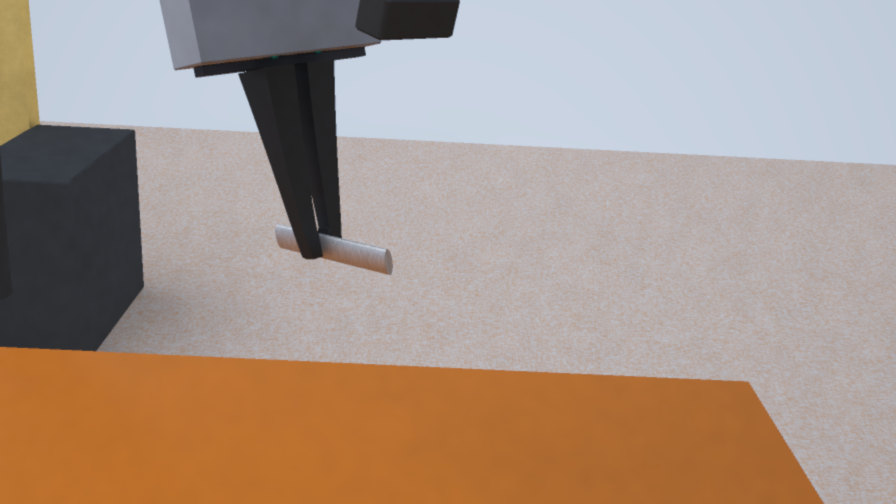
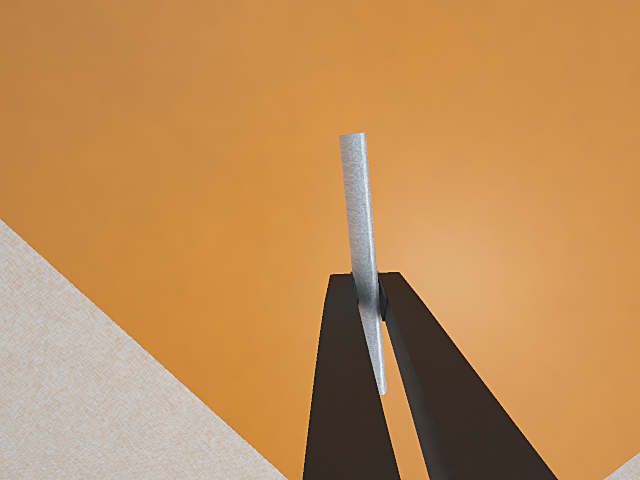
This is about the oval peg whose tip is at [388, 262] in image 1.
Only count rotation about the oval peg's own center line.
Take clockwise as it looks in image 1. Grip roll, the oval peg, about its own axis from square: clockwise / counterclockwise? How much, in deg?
Counterclockwise, 12°
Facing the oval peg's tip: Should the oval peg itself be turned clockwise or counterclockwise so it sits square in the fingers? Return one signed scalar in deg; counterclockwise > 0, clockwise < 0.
-12
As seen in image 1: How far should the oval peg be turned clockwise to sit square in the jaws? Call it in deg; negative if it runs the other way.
+12
